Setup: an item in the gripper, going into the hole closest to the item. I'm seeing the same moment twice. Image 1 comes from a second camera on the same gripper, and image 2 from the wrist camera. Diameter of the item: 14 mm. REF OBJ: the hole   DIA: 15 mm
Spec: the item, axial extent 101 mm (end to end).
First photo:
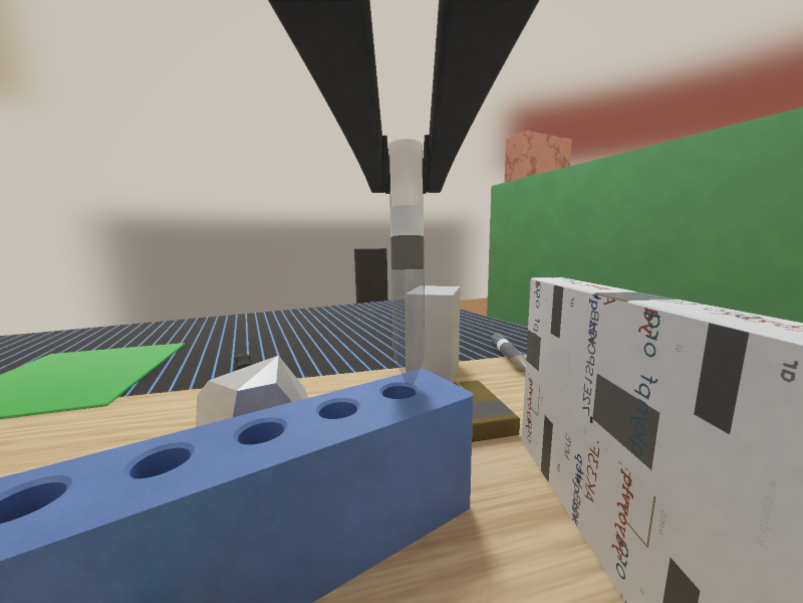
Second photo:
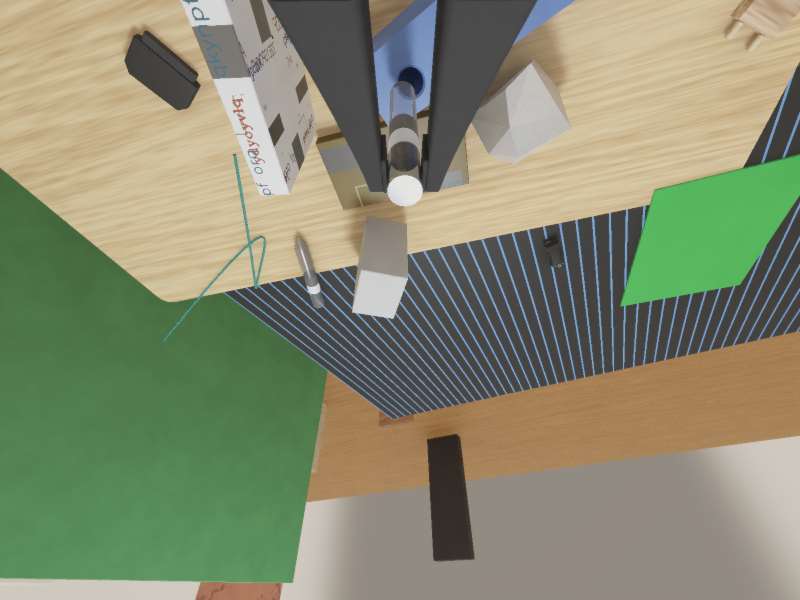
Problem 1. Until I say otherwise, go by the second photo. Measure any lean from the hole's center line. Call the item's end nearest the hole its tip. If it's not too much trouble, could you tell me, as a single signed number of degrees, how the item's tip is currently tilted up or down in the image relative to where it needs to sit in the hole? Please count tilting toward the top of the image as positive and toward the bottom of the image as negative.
+5°

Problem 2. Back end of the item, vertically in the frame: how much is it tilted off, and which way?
5°, down

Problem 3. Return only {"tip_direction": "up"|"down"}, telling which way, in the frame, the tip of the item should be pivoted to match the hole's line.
{"tip_direction": "down"}

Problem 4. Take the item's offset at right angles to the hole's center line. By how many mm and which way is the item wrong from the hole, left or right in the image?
5 mm left
